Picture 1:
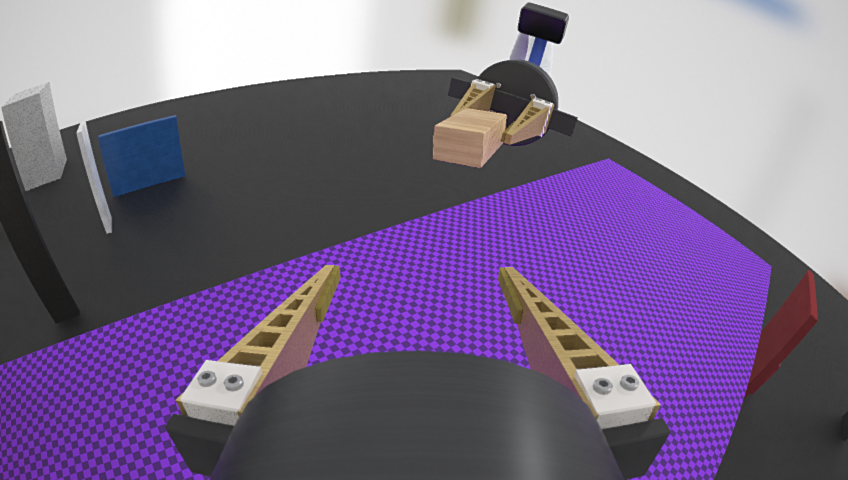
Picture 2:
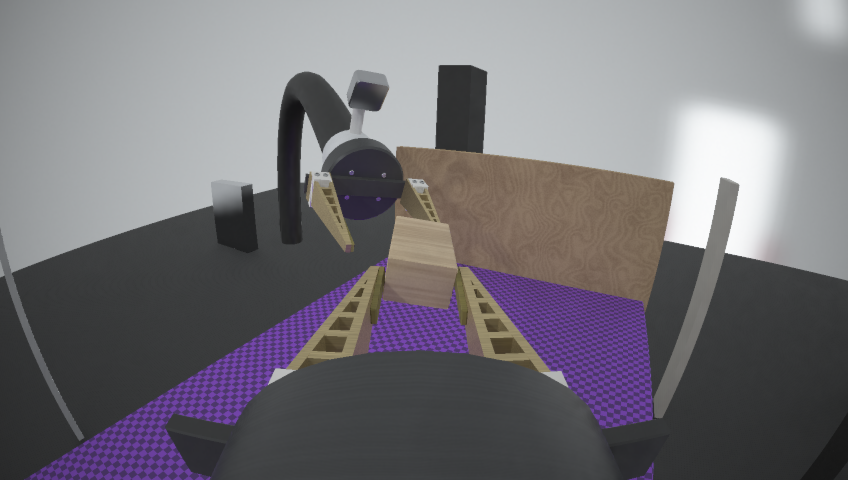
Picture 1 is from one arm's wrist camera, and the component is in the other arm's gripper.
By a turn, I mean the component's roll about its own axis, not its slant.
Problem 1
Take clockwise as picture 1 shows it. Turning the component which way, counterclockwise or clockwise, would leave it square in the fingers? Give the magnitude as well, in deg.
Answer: Clockwise, 9°

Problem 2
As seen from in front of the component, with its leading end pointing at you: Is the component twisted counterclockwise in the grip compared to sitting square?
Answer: Yes
